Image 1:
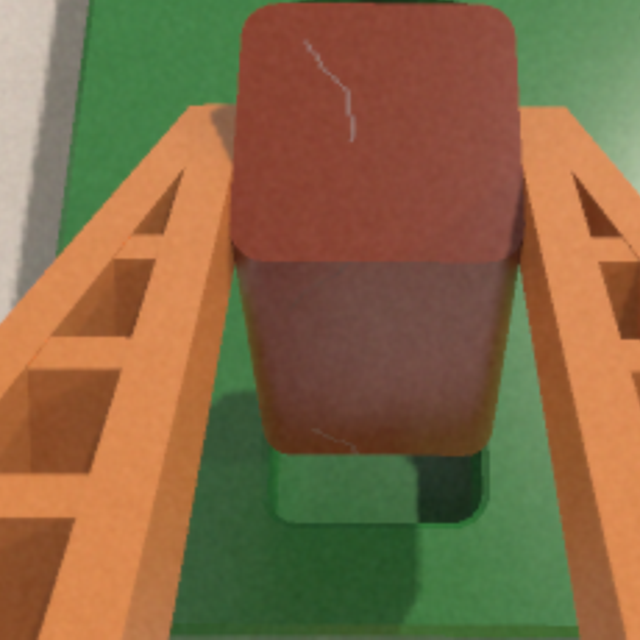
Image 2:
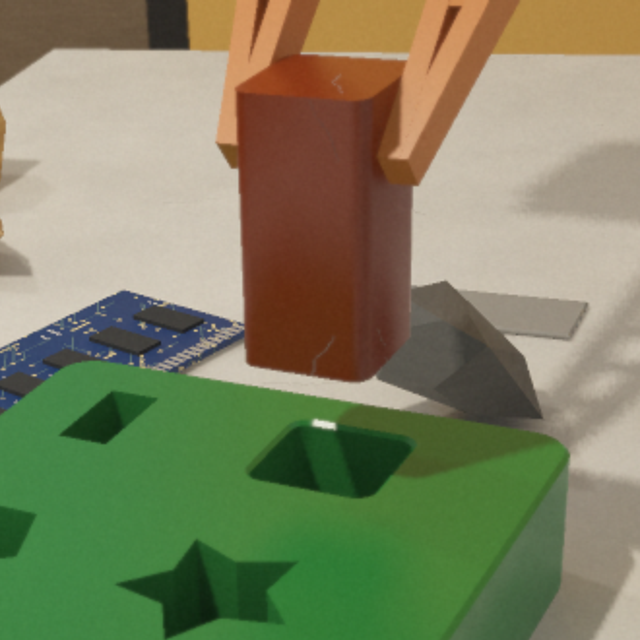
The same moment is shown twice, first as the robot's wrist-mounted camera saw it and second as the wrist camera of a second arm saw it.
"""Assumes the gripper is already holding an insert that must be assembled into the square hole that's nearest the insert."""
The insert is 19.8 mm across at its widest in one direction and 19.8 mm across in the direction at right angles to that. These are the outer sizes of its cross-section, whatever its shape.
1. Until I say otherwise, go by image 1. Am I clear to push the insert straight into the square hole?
Yes. It's lined up and straight, so guide it straight in.
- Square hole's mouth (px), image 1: x=375, y=410
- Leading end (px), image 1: x=378, y=340
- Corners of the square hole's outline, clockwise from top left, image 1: x=275, y=307, x=477, y=309, x=483, y=521, x=265, y=520
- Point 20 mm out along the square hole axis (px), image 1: x=375, y=335
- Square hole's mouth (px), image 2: x=331, y=457
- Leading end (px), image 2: x=328, y=347
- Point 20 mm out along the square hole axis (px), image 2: x=329, y=337
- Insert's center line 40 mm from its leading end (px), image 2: x=325, y=79
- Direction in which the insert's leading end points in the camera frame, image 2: [0.08, 0.86, 0.51]
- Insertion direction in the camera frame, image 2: [0.08, 0.86, 0.50]
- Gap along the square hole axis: 18 mm
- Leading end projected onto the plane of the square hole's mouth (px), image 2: x=329, y=457
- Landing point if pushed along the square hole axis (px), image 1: x=377, y=409
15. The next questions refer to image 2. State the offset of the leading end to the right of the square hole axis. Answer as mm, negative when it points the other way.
0
